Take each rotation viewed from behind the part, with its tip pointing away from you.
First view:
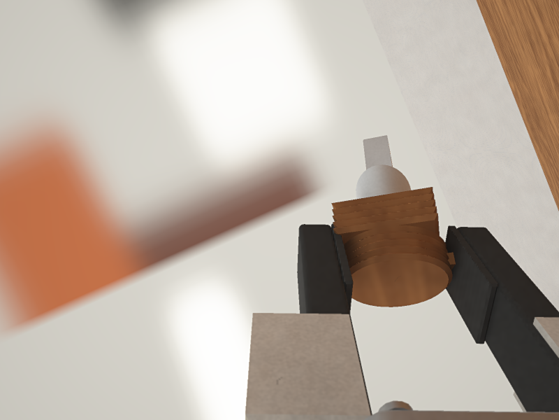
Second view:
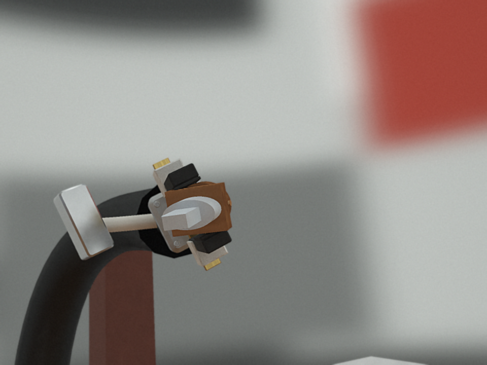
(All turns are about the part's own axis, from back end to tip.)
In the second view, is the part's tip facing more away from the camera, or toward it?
toward
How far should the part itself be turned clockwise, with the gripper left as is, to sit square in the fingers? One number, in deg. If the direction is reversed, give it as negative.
18
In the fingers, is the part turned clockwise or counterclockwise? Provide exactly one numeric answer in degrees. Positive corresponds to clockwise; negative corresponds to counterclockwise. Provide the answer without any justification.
-18
